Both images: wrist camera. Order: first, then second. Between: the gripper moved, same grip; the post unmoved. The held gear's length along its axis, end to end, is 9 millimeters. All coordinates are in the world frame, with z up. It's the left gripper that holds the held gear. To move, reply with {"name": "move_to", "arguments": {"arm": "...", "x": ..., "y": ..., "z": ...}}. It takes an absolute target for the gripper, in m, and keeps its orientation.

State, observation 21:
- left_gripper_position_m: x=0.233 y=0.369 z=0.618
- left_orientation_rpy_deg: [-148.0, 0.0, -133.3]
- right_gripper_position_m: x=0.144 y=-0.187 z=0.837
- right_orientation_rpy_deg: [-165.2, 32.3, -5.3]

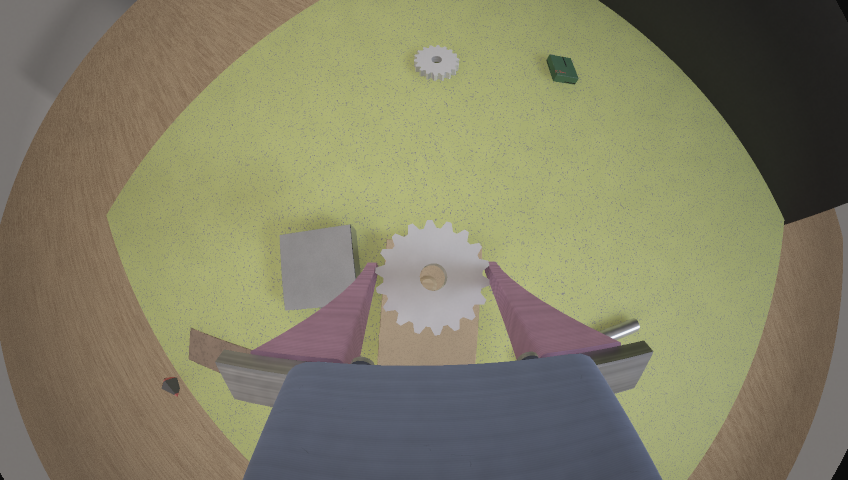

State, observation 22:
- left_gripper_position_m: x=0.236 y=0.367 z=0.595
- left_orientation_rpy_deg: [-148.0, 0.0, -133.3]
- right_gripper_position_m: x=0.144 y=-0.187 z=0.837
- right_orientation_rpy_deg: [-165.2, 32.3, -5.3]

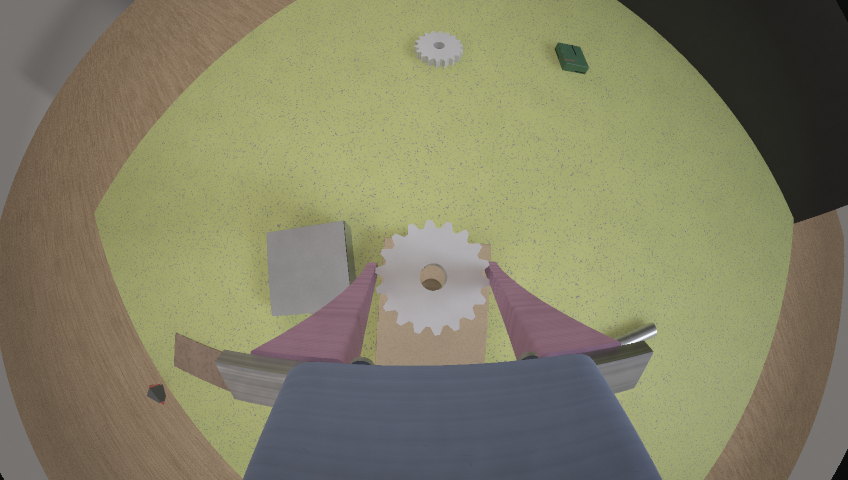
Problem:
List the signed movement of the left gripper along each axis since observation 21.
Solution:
x=0.003 y=-0.002 z=-0.023
